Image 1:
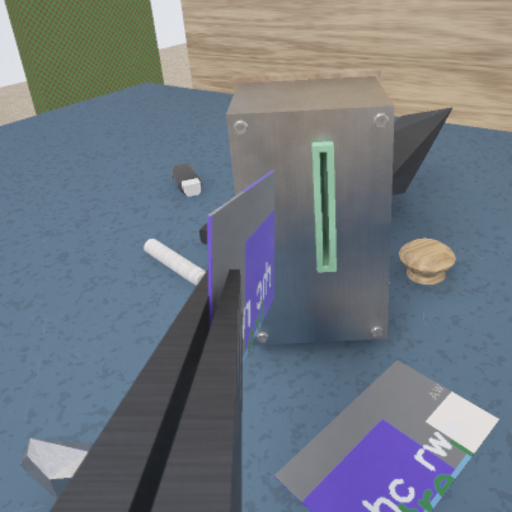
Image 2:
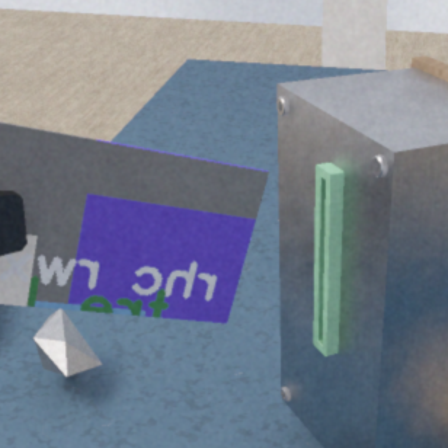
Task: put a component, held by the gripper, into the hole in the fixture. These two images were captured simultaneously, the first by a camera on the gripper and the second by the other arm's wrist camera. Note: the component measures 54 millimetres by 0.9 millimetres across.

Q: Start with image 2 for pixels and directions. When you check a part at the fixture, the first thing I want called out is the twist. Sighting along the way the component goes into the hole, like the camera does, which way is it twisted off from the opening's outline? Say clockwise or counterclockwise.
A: clockwise
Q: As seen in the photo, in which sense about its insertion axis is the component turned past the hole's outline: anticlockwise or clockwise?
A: clockwise
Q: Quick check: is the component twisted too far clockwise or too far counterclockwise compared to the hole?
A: clockwise
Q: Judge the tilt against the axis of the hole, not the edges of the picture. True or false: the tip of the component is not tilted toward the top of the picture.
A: True
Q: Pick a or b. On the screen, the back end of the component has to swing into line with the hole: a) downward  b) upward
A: a
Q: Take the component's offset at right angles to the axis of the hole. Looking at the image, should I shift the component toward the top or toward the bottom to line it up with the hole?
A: Shift it toward the bottom of the image.
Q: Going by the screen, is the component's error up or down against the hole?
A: The error is up on the screen.
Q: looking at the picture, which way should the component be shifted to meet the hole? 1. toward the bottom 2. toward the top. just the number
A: 1
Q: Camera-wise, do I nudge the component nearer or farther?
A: nearer
